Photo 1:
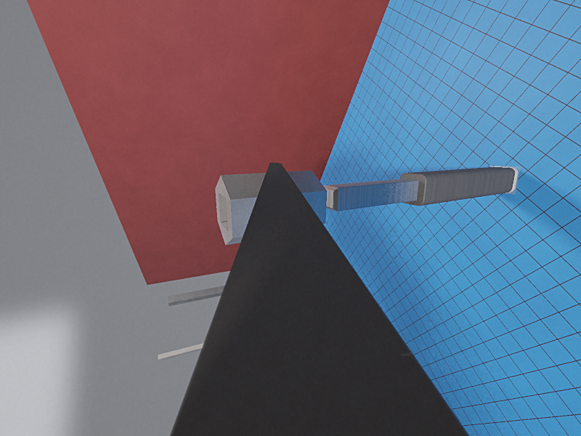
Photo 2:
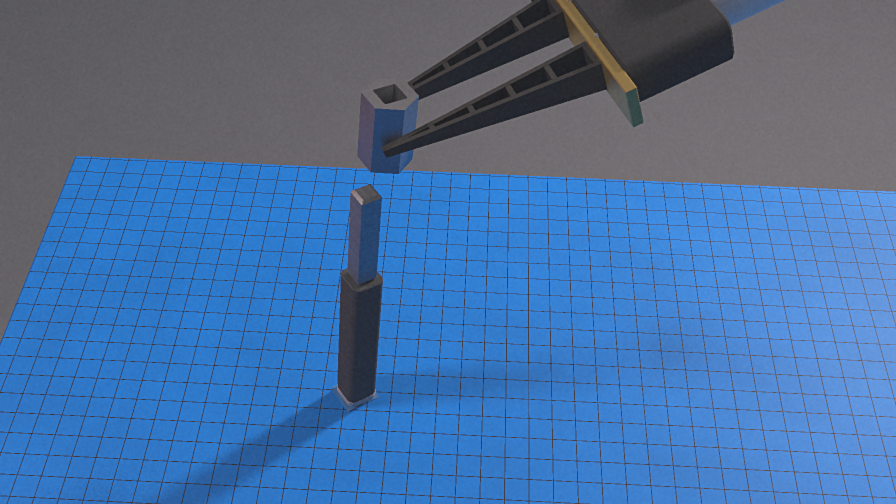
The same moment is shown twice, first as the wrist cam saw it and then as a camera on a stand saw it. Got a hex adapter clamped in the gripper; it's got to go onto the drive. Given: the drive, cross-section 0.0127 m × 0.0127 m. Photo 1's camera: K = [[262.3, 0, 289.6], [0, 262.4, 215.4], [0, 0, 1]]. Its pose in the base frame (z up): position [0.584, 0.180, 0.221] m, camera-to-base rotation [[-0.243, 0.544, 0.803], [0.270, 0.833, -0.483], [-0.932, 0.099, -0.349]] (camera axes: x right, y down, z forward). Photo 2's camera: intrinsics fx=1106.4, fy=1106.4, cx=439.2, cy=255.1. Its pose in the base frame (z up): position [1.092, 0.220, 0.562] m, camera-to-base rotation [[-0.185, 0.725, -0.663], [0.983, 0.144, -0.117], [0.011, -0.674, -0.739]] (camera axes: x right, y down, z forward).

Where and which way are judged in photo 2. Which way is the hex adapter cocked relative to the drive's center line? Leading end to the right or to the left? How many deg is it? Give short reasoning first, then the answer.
Leading end at x=384, y=158
30 mm back along its center line: x=388, y=112
If it were straight, that would be at x=387, y=112
The difference has a component of 0.7 px to the right
At about 1.99 px/mm, that's 0.7 / 1.99 = 0.4 mm
Its tail end leans asin(0.4 / 30) = 1° that way, so its leading end points to the left
So: 1 deg left
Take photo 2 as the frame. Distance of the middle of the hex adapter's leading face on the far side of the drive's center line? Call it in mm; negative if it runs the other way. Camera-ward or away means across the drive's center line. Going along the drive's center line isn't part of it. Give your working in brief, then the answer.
Photo 2: leading end at x=384, y=158, drive at x=366, y=192
Photo 1: leading end at x=311, y=201, drive at x=328, y=198
Let g be the gap along the axis, d the offset away from photo 2's camera, and s the offset to the right in photo 2
s ≈ 8.7 mm
In photo 2 it looks 18.2 mm out along the axis: 0.75 g + 0.67 d - 0.01 s = 18.2
In photo 1 it looks 7.9 mm out along the axis: 0.83 g - 0.4 d - 0.39 s = 7.9
Solving: g = 17.4 mm, d = 7.8 mm
So: 7.8
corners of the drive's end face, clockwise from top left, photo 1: x=322, y=187, x=334, y=189, x=333, y=209, x=322, y=206
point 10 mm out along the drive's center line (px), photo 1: x=312, y=199
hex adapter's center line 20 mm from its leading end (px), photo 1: x=272, y=205
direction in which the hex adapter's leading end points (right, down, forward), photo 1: [0.89, -0.12, 0.44]
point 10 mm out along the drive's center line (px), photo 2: x=367, y=177
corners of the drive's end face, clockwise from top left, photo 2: x=352, y=189, x=369, y=183, x=380, y=194, x=362, y=201
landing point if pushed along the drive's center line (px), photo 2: x=383, y=183
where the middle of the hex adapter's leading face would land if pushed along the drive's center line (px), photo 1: x=341, y=198
